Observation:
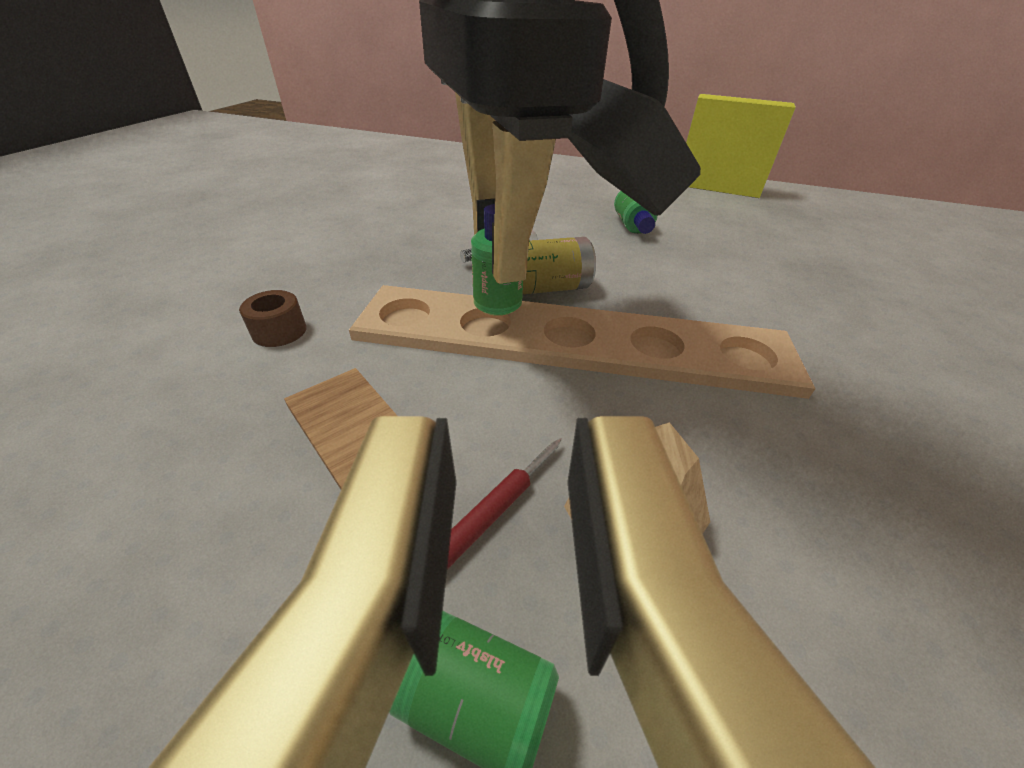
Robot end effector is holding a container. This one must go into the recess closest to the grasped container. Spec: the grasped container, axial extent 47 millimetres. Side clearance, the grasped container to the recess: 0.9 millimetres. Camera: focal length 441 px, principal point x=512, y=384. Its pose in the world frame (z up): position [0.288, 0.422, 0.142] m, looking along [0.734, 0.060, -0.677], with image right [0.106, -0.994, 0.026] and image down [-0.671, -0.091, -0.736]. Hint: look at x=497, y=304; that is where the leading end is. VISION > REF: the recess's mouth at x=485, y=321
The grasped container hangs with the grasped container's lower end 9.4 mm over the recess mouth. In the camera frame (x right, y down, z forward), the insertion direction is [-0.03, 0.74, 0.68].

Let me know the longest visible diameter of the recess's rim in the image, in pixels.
51 px
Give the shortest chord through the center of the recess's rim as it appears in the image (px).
29 px
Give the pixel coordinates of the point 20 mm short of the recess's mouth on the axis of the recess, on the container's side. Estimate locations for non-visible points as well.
x=484, y=286
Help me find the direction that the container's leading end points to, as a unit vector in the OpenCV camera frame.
[-0.03, 0.74, 0.68]
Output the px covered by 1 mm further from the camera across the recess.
1.1
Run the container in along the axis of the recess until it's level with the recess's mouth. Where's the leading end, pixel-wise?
x=497, y=319
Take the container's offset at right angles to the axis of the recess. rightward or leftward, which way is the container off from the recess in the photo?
rightward
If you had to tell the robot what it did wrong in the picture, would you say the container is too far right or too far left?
I'd say it's too far right.
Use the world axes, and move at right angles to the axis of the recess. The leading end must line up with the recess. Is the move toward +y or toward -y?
+y
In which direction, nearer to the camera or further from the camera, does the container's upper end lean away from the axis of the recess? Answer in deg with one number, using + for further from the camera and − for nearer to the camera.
0
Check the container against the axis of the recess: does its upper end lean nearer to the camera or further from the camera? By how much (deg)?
0 degrees
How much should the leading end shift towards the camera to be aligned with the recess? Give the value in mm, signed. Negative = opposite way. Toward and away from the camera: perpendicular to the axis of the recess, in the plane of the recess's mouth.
1.3
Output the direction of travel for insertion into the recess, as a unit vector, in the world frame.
[0.00, 0.00, -1.00]
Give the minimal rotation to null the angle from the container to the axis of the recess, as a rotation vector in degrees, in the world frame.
[0, 0, 0]
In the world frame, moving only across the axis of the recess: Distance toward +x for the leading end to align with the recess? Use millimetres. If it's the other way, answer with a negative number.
-2.2
